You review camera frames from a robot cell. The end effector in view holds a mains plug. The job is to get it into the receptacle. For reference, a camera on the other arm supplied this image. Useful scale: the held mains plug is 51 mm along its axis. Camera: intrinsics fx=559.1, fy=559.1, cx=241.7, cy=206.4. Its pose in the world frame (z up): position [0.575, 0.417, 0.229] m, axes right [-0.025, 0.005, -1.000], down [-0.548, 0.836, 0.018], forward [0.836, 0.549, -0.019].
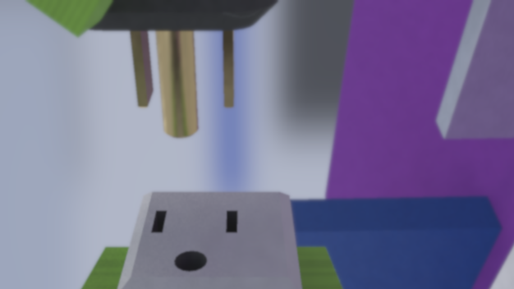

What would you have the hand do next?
It's lined up and straight, so guide it straight in.
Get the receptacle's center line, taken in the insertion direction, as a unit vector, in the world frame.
[0.00, 1.00, 0.01]
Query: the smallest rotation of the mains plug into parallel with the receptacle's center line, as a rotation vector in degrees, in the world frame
[0, 0, 0]
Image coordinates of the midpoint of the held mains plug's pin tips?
(184, 114)
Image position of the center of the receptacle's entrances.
(193, 238)
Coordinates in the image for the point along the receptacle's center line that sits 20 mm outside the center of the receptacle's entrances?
(186, 129)
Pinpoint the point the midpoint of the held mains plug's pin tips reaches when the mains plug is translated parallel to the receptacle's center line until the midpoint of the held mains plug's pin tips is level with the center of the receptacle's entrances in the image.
(192, 238)
